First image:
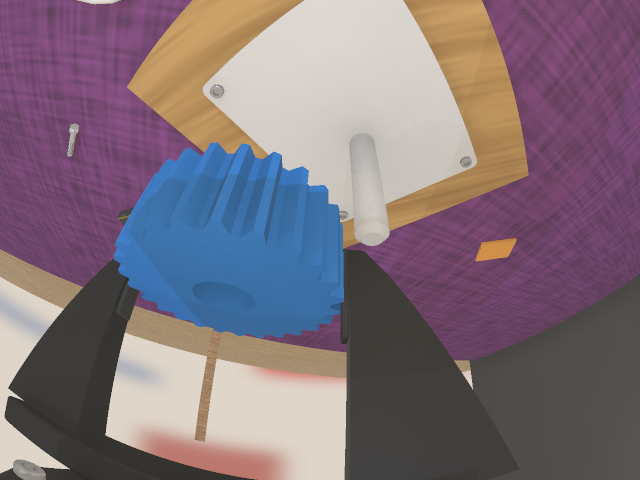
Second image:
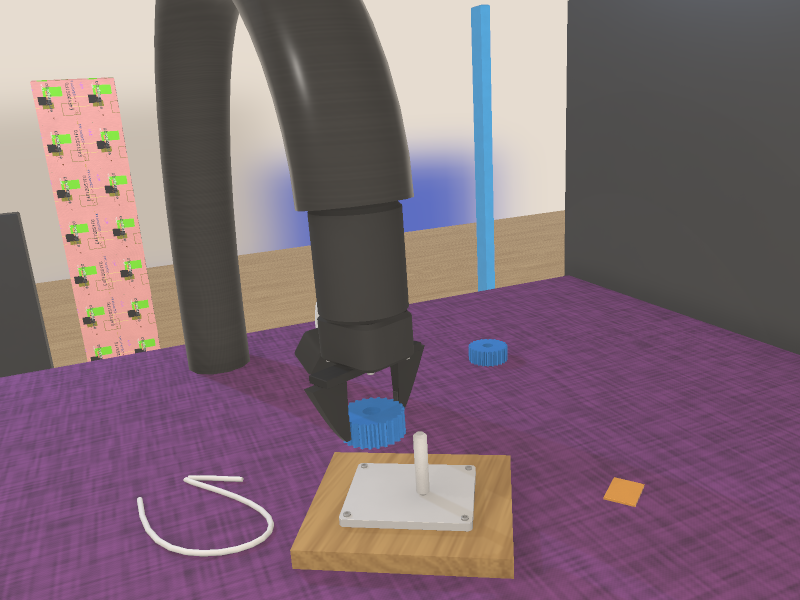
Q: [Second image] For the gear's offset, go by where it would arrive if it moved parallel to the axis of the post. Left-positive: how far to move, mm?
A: -33.5 mm
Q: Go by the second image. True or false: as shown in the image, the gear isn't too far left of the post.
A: False
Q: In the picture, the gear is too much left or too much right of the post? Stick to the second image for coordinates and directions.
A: Too much left
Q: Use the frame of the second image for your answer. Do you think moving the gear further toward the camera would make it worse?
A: Yes
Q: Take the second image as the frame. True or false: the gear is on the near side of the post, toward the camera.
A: True
